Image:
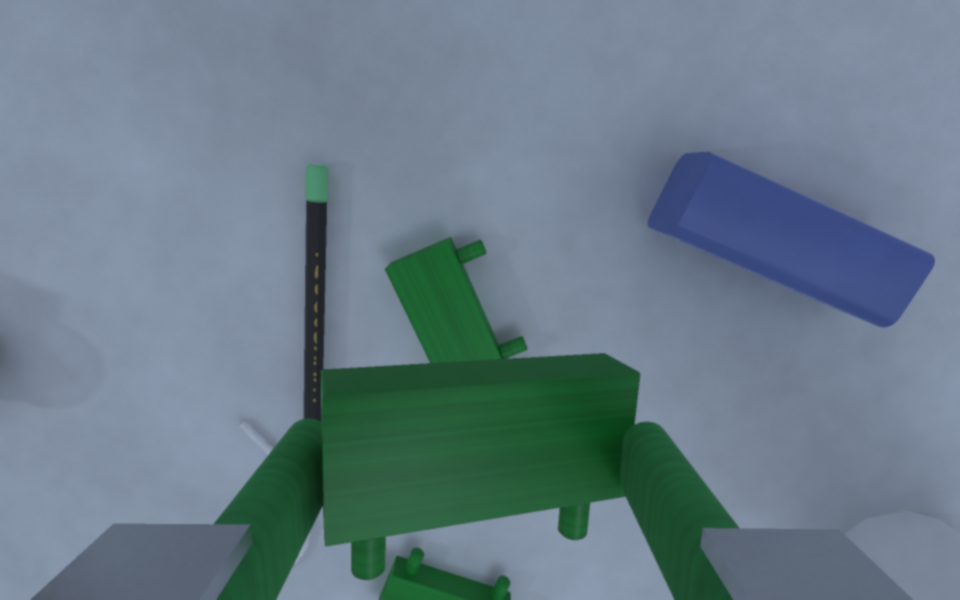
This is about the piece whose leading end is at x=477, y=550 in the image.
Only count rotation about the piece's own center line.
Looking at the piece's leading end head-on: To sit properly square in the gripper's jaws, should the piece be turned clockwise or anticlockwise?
anticlockwise
